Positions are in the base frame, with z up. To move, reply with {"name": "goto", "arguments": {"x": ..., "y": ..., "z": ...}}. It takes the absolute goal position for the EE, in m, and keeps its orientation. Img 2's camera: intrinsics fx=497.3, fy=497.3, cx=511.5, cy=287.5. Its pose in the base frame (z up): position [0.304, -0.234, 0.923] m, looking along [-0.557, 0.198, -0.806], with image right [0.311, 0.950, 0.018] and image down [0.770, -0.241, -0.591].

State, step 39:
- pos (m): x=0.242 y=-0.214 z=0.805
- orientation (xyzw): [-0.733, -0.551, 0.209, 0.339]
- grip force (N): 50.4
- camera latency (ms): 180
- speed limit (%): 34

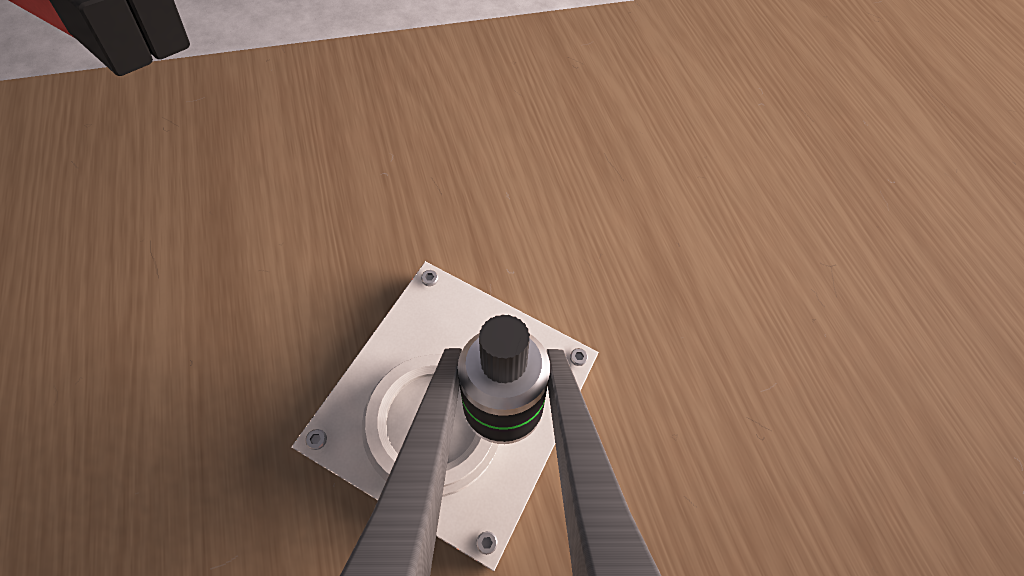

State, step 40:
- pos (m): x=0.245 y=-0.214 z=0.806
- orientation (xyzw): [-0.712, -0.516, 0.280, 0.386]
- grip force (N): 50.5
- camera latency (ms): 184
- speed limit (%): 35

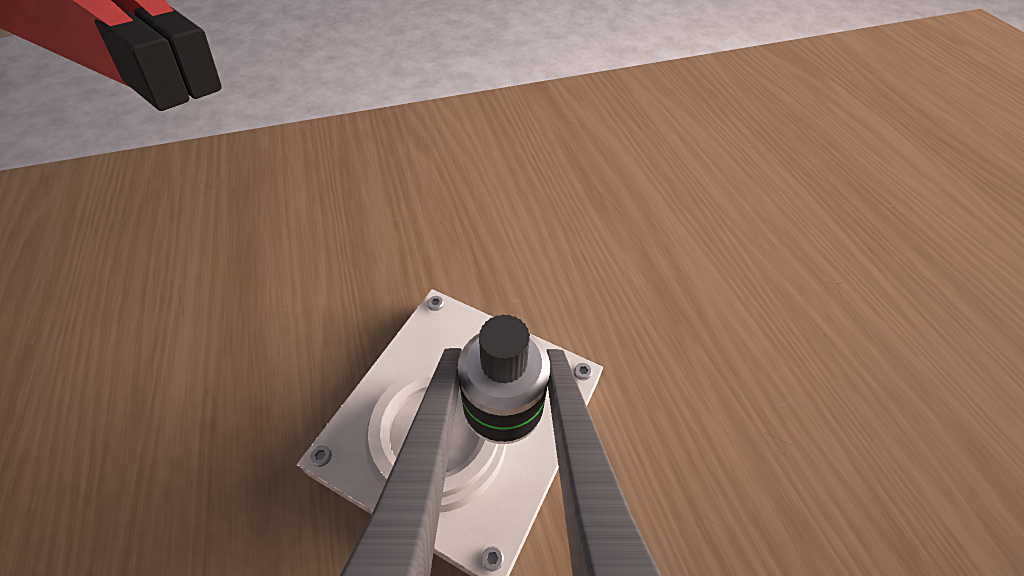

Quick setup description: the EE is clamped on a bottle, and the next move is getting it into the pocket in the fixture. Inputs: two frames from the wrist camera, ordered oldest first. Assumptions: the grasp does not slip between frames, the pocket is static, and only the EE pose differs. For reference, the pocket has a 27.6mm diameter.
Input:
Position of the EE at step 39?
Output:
x=0.242 y=-0.214 z=0.805
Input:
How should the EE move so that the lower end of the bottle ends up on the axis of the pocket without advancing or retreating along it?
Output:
{"name": "goto", "arguments": {"x": 0.240, "y": -0.234, "z": 0.806}}
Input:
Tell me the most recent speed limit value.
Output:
35%
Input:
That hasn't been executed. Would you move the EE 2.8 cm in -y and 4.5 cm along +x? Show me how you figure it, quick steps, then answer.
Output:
Now at x=0.245 y=-0.214 z=0.806
Move by x=0.045 y=-0.028 z=0.000
x: 0.245 + 0.045 = 0.290
y: -0.214 - 0.028 = -0.242
z: 0.806 + 0.000 = 0.806
So: {"name": "goto", "arguments": {"x": 0.290, "y": -0.242, "z": 0.806}}
